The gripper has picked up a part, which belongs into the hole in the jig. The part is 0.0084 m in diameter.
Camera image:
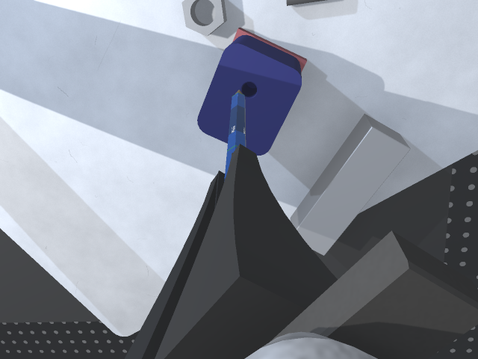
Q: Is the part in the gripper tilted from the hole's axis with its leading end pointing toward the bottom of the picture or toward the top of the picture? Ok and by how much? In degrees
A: 2° up
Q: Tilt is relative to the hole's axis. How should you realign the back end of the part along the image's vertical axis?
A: Tilt it up
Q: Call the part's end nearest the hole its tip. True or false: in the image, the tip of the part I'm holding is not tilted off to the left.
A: False
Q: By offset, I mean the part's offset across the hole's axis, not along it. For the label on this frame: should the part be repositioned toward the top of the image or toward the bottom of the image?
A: Bottom
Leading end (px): [239, 90]
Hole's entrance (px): [249, 90]
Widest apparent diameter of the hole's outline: 15 px
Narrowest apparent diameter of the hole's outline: 15 px
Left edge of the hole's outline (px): [241, 89]
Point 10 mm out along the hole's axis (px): [247, 93]
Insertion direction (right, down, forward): [0.12, -0.43, 0.89]
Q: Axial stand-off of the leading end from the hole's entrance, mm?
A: Hard to tell when looking along the axis: about 25 to 55 mm. A side view would help.
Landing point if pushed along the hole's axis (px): [246, 75]
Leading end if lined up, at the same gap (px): [242, 106]
